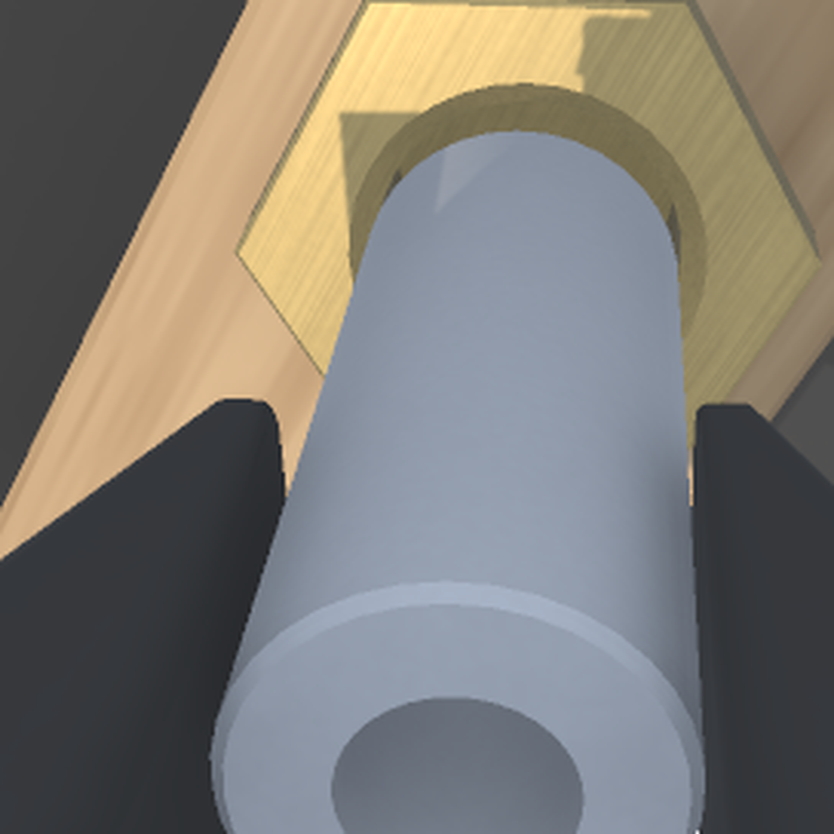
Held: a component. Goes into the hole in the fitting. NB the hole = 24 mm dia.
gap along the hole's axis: 7.9 mm
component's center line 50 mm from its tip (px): (472, 682)
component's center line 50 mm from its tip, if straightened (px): (472, 682)
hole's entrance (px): (528, 261)
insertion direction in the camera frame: [0.00, -0.55, 0.83]
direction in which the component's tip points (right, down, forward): [0.00, -0.55, 0.83]

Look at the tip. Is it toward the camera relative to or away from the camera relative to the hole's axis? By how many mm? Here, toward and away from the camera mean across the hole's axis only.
toward, 1.5 mm
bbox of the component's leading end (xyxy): [365, 132, 677, 422]

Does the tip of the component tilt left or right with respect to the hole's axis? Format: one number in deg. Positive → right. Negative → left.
0.0
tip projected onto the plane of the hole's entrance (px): (526, 243)
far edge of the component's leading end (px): (505, 421)
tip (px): (521, 284)
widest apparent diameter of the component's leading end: 314 px
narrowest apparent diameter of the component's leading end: 289 px
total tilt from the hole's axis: 0.0°
